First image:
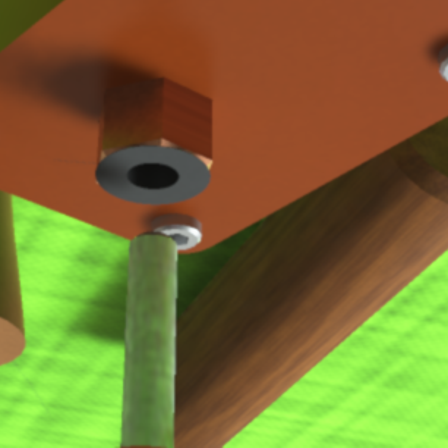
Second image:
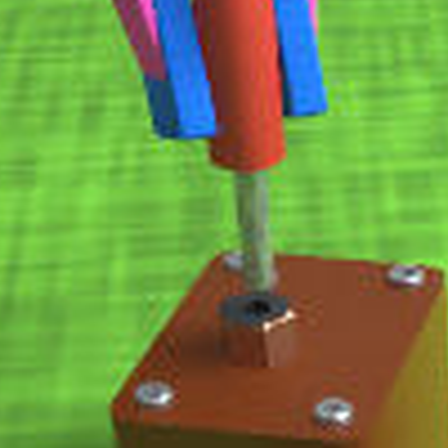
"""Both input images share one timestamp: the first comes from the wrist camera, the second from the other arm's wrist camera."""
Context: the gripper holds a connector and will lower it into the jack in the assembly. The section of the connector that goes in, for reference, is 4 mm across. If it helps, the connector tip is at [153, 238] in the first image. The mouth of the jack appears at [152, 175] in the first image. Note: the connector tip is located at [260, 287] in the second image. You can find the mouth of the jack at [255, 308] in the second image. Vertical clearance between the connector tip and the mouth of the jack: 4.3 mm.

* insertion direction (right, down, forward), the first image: [0.02, -0.74, 0.67]

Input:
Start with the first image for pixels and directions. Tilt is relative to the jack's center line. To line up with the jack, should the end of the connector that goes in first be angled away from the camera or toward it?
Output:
away

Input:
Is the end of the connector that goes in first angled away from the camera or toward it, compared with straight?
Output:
toward
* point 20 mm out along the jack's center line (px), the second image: [238, 161]

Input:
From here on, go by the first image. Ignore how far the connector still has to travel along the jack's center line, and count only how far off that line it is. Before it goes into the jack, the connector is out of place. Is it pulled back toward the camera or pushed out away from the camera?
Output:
Pushed out

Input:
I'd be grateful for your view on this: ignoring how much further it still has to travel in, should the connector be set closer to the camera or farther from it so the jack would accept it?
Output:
closer
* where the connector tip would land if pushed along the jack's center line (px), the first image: [154, 192]
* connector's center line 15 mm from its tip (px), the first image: [147, 424]
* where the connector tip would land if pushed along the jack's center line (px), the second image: [263, 317]
